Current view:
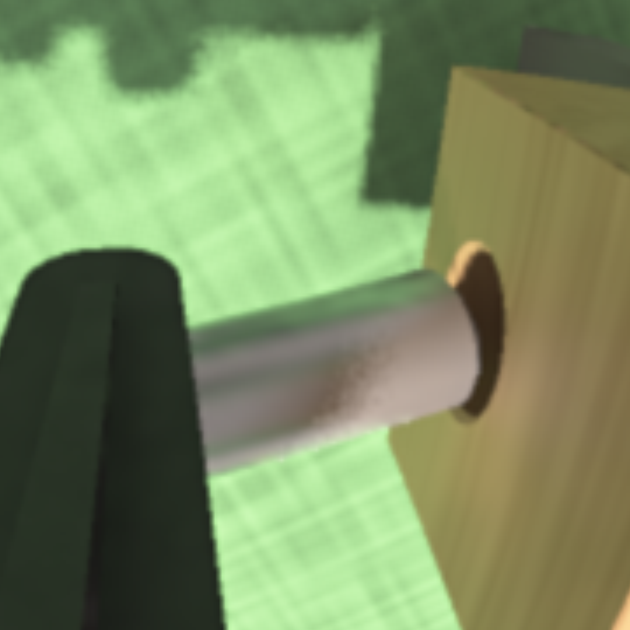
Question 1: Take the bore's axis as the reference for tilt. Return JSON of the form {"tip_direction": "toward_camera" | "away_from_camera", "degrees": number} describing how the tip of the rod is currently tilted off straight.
{"tip_direction": "away_from_camera", "degrees": 11}
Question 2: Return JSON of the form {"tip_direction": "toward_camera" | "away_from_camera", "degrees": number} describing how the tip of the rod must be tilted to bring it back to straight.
{"tip_direction": "toward_camera", "degrees": 11}
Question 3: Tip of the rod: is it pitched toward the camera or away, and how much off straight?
Away, 11°
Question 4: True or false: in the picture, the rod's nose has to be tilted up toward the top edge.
False
